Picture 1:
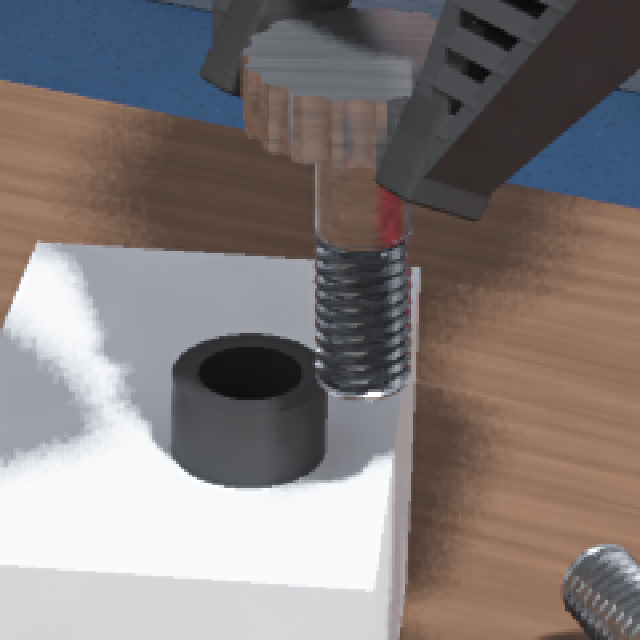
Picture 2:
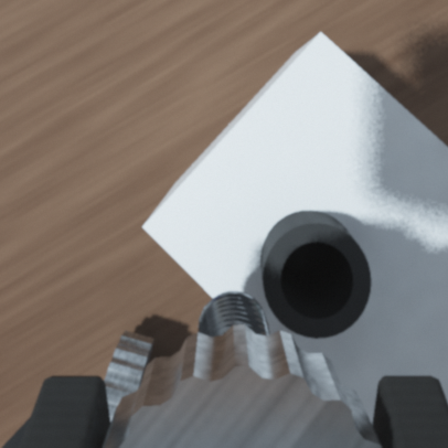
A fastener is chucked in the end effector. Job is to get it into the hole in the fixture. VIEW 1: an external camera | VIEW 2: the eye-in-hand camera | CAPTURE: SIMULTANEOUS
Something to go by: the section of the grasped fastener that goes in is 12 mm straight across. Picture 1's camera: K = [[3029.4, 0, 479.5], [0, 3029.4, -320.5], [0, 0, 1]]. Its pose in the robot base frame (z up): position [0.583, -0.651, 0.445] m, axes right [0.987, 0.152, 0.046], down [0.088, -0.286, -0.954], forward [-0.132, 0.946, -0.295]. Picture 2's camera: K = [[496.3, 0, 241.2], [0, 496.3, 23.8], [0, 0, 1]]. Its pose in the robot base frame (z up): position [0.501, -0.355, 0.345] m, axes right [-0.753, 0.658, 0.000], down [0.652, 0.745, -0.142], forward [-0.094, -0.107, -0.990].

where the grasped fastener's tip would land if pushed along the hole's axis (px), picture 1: [361, 410]
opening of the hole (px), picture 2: [317, 279]
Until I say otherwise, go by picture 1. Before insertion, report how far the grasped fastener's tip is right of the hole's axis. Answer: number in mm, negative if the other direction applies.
14
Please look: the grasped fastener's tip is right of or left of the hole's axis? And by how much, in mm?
right, 14 mm
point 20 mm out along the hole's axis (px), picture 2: [338, 332]
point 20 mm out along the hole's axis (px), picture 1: [254, 229]
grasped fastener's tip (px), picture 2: [233, 325]
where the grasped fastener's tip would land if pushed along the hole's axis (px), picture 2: [233, 314]
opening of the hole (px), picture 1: [250, 372]
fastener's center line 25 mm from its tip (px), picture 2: [237, 417]
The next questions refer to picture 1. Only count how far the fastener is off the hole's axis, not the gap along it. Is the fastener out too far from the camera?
No
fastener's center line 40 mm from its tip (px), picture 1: [363, 77]
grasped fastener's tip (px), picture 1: [362, 378]
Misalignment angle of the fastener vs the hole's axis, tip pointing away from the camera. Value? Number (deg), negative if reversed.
-1.2
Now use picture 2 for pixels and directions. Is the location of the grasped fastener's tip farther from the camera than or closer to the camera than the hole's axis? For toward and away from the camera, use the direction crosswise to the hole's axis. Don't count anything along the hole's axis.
farther
